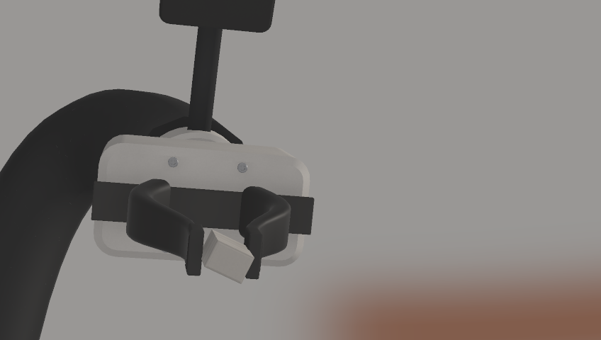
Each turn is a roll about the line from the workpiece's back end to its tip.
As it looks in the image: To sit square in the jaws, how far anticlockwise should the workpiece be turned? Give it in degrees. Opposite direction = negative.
22.0

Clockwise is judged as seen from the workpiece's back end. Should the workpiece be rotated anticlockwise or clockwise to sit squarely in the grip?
clockwise

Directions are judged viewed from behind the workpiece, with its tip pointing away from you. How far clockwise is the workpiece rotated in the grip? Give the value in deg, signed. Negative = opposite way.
-22.0

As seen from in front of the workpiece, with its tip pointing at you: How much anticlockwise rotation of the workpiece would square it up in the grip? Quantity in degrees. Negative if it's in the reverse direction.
22.0
